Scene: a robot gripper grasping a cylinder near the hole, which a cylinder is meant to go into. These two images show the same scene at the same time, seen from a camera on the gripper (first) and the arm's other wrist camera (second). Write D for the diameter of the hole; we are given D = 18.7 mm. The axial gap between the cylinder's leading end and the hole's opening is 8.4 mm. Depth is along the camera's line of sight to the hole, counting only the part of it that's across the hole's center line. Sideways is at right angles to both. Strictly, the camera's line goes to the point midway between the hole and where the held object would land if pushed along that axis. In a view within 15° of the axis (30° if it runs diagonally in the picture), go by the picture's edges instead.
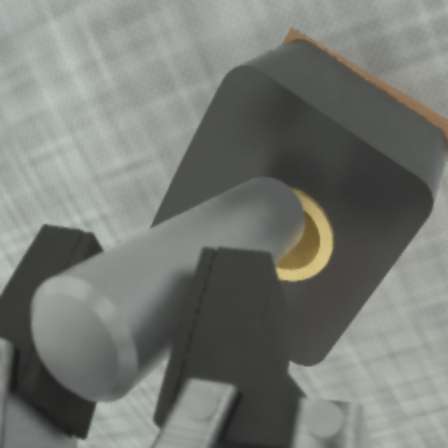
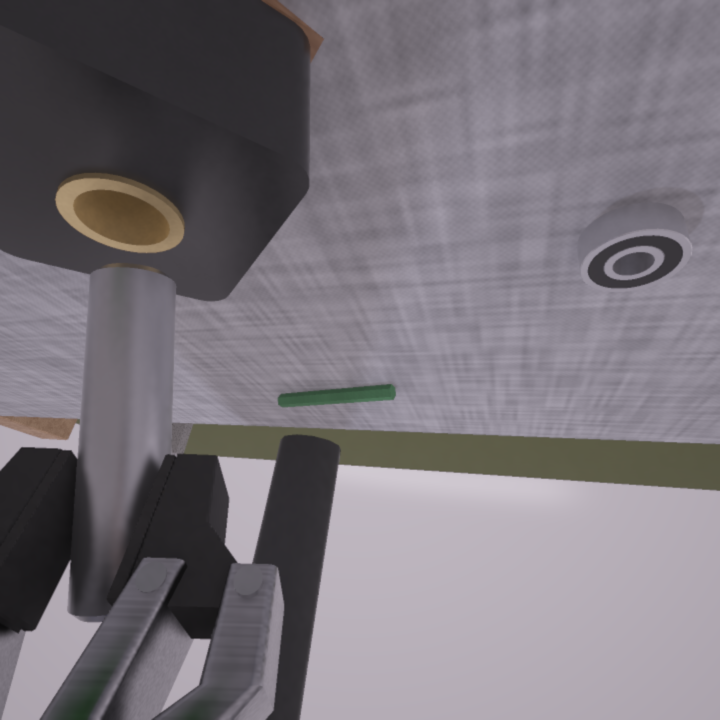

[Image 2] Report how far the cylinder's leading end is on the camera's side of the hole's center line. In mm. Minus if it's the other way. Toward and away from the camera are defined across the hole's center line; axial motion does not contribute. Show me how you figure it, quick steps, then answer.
Image 2: tip at (135, 275), hole at (123, 220)
Image 1: tip at (270, 214), hole at (282, 235)
Let g be the gap along the axis, d the offset away from image 2's camera, and s the offset to the right in image 2
s ≈ 4.1 mm
In image 2 it looks 11.5 mm out along the axis: 0.83 g + 0.56 d - 0.01 s = 11.5
In image 1 it looks -2.0 mm out along the axis: 0.54 g - 0.84 d + 0.09 s = -2.0
Solving: g = 8.4 mm, d = 8.2 mm
Answer: -8.2

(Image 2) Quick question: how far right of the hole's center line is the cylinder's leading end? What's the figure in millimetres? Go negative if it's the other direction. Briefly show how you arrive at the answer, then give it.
Tip at (135, 275), hole at (123, 220)
Gap along the axis ≈ 8.4 mm
Pushed straight in, it lands at (140, 245)
Its miss has a component of 20.8 px right
Scale that way ≈ 5.06 px/mm
Offset = 20.8 / 5.06 = 4.1 mm
Answer: 4.1

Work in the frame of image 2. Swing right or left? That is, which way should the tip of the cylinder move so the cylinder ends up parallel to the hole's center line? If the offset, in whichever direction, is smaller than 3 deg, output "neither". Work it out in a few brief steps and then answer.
Tip at (135, 275)
50 mm back along its center line: (124, 498)
If it were straight, that would be at (96, 501)
The difference has a component of 28.8 px right
At about 5.67 px/mm, that's 28.8 / 5.67 = 5.1 mm
Its tail end leans asin(5.1 / 50) = 6° that way, so its tip points left
Answer: right

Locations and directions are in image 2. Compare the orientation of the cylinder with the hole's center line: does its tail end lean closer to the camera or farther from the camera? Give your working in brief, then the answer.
If it were straight, the cylinder would be seen about 62° from end-on
It's seen about 70° from end-on
Its tail end leans 70 - 62 = 8° farther from the camera, so its tip points closer to the camera
Answer: farther

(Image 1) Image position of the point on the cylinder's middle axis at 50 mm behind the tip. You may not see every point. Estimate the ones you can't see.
(154, 292)

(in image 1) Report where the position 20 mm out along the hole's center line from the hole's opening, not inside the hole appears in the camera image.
(253, 275)

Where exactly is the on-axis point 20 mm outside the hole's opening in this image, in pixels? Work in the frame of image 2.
(108, 301)

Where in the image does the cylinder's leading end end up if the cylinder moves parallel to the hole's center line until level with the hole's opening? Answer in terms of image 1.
(282, 200)
